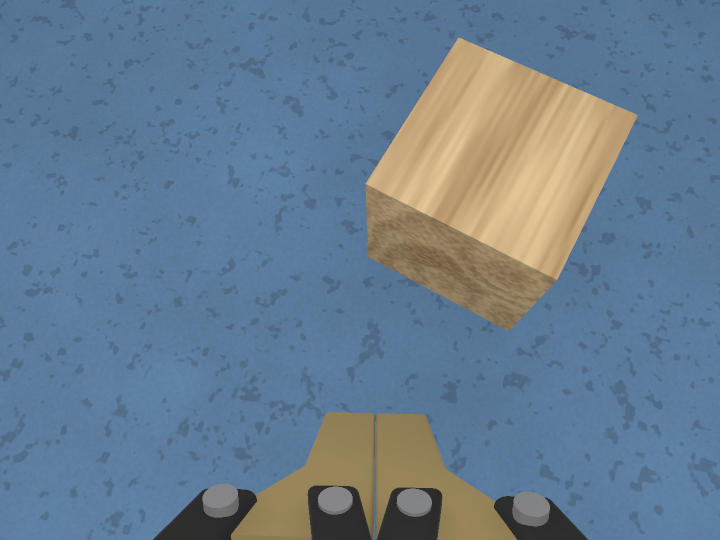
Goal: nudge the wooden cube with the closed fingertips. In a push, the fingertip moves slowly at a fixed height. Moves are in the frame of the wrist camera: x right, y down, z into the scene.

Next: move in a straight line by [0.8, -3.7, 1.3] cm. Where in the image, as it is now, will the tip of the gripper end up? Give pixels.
[413, 238]

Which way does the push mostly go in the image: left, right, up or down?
up

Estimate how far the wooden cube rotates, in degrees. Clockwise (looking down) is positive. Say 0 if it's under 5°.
11

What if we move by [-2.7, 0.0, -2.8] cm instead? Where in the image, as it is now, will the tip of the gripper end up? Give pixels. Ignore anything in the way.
[164, 514]

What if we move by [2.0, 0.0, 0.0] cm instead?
[486, 447]
